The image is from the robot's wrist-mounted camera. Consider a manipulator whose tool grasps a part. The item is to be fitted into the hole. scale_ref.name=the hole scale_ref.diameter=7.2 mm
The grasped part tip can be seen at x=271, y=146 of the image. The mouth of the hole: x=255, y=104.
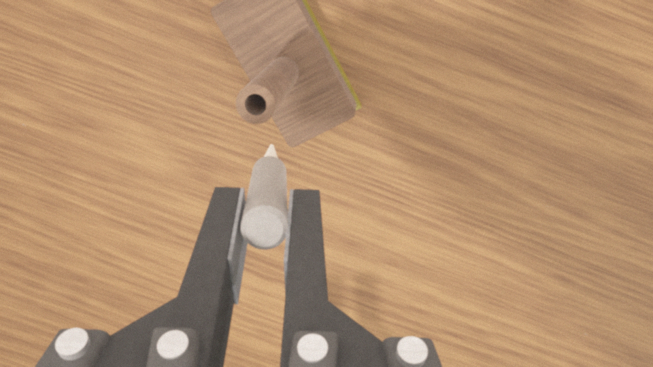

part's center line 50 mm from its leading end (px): x=268, y=187
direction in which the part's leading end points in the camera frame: [-0.08, -0.27, 0.96]
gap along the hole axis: 2 mm
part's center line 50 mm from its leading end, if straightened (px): x=236, y=208
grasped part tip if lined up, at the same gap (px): x=254, y=106
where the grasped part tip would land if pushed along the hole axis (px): x=273, y=144
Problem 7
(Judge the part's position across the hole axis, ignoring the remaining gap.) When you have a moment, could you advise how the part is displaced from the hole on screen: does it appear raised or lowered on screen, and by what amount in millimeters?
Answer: Lowered, 13 mm
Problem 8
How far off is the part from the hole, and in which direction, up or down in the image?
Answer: 13 mm down
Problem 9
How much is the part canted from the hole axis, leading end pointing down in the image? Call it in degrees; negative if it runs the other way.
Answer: +6
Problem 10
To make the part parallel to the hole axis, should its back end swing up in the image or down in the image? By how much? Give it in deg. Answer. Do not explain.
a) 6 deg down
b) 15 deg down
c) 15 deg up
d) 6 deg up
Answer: a
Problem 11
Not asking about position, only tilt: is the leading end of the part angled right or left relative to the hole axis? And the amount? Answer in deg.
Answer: left, 9 deg
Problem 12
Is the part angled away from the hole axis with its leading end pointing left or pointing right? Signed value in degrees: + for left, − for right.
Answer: +9
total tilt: 11 deg
